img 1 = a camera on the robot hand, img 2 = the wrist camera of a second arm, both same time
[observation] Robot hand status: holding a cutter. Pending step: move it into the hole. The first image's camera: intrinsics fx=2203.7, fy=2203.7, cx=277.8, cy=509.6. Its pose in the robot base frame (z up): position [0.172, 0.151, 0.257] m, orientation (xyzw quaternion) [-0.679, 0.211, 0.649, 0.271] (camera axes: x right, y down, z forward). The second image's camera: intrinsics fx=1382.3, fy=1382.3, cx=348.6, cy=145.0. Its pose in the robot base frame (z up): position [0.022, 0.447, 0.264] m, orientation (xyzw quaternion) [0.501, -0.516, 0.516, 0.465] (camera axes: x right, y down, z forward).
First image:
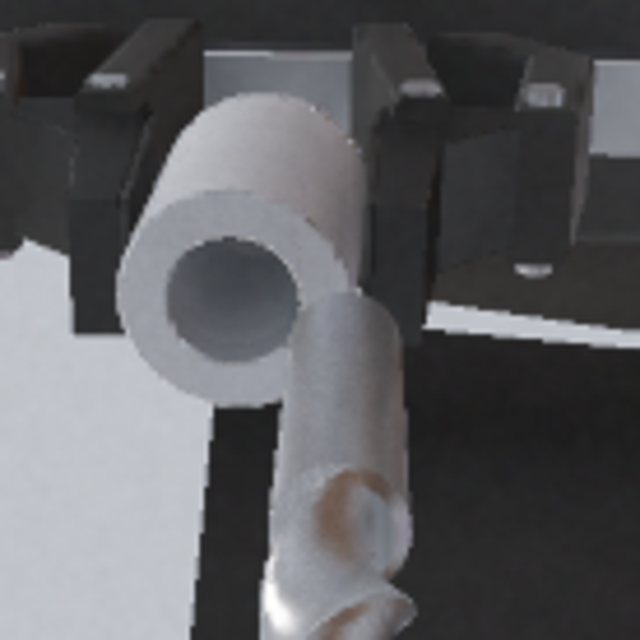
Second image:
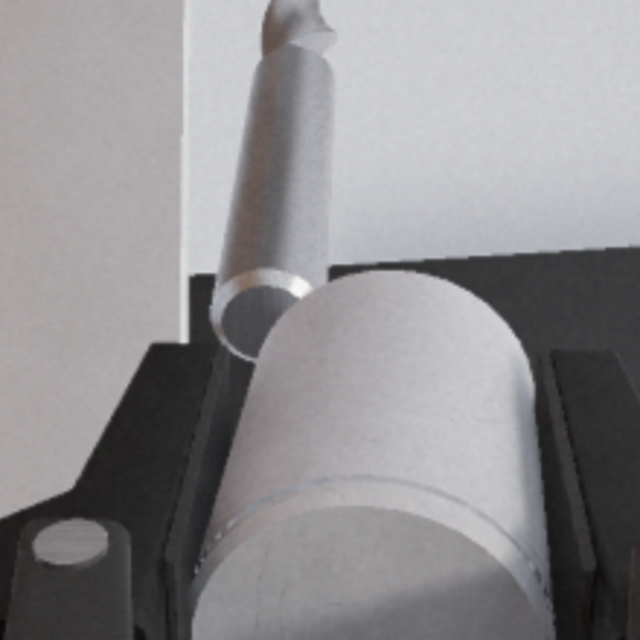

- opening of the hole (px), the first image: (232, 302)
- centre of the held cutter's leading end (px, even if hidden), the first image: (345, 342)
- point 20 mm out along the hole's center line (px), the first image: (208, 379)
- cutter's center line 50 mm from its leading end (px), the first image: (340, 509)
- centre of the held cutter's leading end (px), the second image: (267, 323)
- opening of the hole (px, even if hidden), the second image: (392, 396)
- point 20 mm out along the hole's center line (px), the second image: (402, 298)
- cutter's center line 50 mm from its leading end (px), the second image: (292, 101)
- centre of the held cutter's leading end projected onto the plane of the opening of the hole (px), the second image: (250, 380)
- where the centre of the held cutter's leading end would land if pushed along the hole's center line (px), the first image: (353, 300)
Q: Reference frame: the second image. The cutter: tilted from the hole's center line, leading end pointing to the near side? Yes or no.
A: no
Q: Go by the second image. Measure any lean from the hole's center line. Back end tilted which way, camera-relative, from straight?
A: Toward the camera.
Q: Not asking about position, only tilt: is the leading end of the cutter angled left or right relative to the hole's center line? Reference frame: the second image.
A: right
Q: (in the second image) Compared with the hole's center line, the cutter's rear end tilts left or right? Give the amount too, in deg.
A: left, 5°
